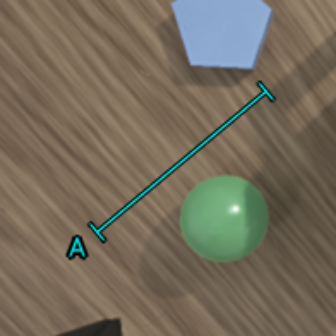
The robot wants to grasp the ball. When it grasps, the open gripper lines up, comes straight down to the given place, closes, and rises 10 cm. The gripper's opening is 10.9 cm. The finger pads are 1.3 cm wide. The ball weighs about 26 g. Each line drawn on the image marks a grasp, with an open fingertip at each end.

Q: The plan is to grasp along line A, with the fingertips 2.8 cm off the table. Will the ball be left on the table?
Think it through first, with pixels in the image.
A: Open fingertips: [97, 232] and [266, 91]
Way in: clear.
Between the pads: nothing. They close 0.8 cm to the side of it.
Answer: Yes
